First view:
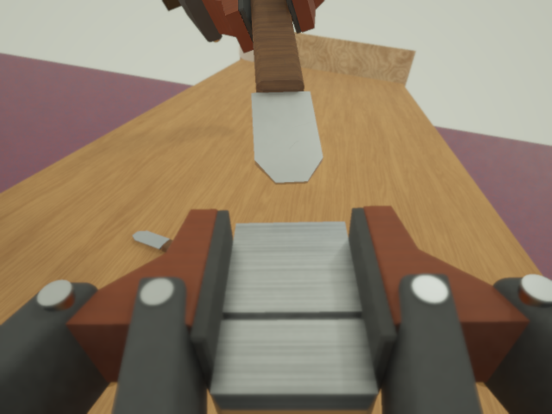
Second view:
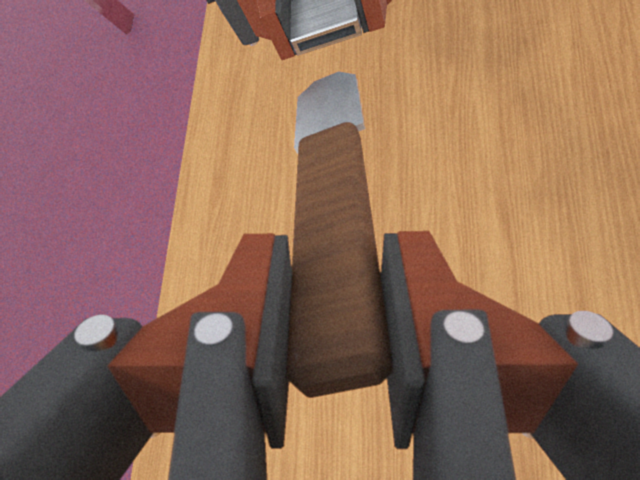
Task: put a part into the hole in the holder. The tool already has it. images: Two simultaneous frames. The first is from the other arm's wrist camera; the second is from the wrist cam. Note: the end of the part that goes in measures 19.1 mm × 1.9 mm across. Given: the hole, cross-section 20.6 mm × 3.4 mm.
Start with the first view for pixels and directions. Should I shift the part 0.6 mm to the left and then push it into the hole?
No. Swing the part's tail end 4.4° to the right and 15.7° further from the camera, pivoting on its tip. Roll it 2.9° clockwise, as seen from its tail end. Then make that move, and guide it straight in.
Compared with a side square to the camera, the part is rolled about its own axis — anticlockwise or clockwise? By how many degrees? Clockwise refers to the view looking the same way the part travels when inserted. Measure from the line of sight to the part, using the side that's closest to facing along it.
Anticlockwise, 7.5°
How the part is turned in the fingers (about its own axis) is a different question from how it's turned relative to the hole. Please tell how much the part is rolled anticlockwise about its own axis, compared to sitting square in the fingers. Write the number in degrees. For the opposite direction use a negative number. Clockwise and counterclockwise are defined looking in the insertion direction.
20.1
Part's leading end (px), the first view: (291, 183)
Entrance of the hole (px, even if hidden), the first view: (290, 232)
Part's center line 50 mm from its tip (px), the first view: (277, 70)
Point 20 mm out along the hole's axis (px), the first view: (289, 180)
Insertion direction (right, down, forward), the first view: [-0.02, 0.64, -0.77]
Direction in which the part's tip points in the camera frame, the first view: [0.07, 0.82, -0.57]
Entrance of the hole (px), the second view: (326, 38)
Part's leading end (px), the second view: (326, 77)
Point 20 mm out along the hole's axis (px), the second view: (328, 78)
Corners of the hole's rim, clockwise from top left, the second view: (296, 43), (353, 24), (356, 33), (300, 51)
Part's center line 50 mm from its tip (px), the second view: (330, 167)
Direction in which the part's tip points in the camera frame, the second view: [-0.01, -0.70, 0.71]
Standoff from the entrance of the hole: 19.3 mm
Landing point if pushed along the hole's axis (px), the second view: (324, 39)
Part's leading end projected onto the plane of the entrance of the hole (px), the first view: (292, 232)
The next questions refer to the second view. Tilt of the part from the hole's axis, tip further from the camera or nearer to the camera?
Further
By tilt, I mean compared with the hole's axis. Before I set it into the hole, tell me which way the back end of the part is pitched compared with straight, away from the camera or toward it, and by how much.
Toward the camera by 16.3°
